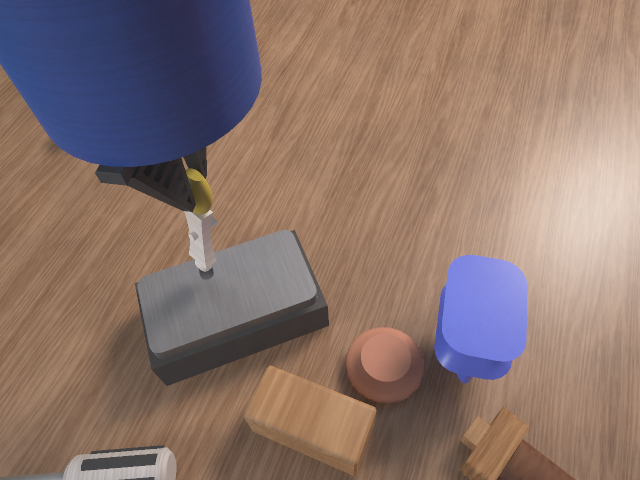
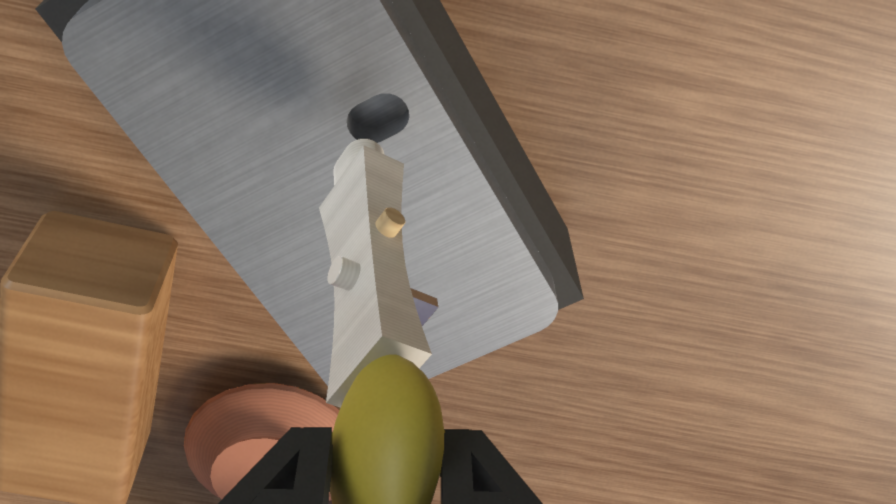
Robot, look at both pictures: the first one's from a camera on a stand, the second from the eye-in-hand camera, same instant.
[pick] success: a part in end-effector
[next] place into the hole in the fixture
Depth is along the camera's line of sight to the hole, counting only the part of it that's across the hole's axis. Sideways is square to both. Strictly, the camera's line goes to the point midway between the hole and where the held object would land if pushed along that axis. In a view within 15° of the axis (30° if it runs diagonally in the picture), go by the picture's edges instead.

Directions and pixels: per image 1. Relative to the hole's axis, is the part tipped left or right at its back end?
Right
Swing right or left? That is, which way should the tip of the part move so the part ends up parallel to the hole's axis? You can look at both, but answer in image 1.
Right
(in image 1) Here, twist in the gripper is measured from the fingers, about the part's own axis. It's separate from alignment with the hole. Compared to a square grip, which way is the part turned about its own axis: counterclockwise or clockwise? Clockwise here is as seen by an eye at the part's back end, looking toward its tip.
Clockwise
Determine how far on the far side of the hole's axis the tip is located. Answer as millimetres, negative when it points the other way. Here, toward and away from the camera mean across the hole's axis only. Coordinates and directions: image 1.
-3.5
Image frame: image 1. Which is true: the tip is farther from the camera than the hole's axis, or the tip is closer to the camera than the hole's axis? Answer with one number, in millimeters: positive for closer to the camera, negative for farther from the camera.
3.5
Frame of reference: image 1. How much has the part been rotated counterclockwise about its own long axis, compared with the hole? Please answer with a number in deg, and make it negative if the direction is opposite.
28
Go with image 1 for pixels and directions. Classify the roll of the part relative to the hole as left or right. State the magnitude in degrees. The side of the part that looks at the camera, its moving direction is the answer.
Right, 28°
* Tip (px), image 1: [203, 265]
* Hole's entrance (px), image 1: [206, 271]
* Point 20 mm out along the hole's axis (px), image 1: [197, 253]
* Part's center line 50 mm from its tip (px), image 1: [197, 206]
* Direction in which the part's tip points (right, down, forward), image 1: [-0.12, 0.62, 0.77]
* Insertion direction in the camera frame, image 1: [0.05, 0.56, 0.83]
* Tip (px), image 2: [358, 161]
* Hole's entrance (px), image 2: [377, 118]
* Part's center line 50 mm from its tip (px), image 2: [378, 387]
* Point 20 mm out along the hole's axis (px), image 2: [372, 172]
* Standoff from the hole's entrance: 12.2 mm
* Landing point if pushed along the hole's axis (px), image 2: [362, 129]
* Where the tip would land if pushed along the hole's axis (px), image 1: [208, 275]
